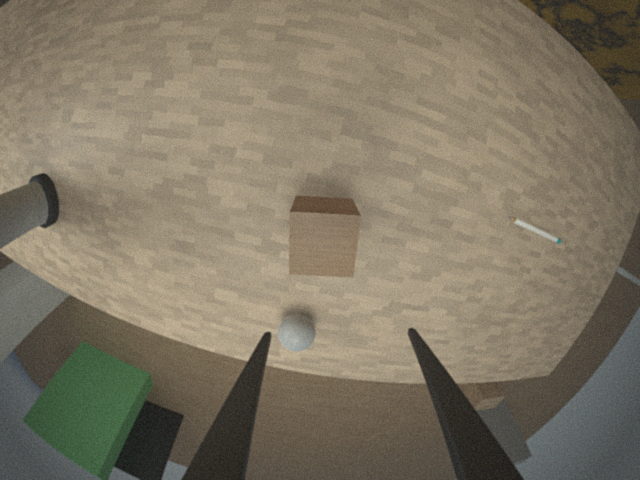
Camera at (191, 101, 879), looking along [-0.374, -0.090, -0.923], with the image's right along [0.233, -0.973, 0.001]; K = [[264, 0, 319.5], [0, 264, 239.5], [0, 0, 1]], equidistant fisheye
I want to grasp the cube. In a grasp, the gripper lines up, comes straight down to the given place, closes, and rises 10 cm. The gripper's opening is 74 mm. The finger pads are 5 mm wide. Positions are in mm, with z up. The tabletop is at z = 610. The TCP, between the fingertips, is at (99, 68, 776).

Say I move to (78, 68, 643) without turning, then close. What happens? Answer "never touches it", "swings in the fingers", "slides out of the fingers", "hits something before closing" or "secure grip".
secure grip

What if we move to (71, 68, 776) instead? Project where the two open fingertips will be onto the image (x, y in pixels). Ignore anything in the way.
(265, 365) and (388, 363)

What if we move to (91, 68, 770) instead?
(271, 337) and (400, 334)

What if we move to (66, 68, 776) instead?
(264, 371) and (385, 369)

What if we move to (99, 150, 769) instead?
(143, 290) and (258, 296)

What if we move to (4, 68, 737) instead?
(264, 379) and (350, 380)

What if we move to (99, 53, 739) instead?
(302, 301) and (412, 297)

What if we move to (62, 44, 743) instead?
(303, 345) and (403, 341)

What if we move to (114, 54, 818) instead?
(296, 386) and (473, 369)
